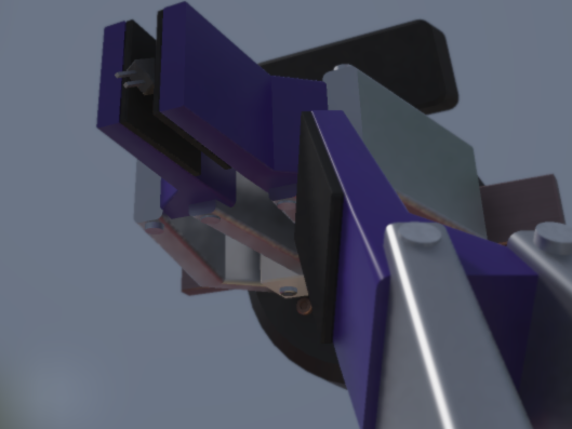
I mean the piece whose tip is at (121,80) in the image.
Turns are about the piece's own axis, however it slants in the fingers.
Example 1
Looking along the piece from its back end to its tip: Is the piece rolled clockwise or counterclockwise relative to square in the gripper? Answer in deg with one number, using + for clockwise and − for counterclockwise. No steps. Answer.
31

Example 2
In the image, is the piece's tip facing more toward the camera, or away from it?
Toward
